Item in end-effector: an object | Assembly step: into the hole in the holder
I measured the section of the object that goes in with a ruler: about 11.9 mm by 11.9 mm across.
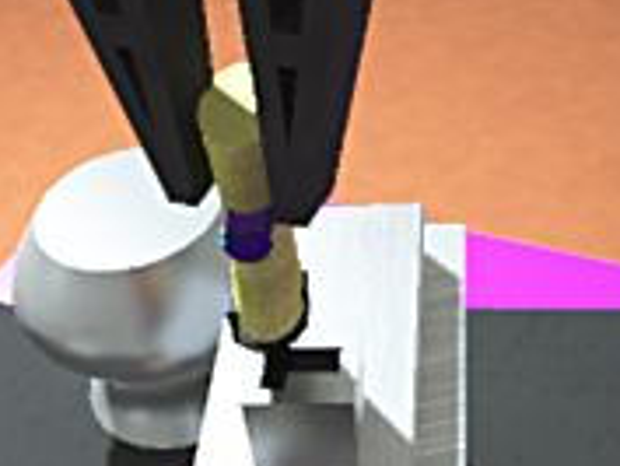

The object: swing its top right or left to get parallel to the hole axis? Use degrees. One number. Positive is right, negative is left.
0
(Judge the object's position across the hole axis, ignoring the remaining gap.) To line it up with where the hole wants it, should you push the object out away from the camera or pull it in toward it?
Pull in
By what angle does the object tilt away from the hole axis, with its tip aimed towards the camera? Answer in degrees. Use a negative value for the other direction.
0
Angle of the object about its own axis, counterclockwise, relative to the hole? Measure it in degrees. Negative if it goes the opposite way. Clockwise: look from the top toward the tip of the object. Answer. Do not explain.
3
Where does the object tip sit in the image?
(276, 340)
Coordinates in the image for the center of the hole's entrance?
(301, 360)
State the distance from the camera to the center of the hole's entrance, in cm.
14.6 cm
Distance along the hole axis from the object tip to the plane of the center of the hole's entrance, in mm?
2.9 mm
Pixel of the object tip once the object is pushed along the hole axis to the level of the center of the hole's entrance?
(278, 353)
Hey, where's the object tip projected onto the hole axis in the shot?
(299, 347)
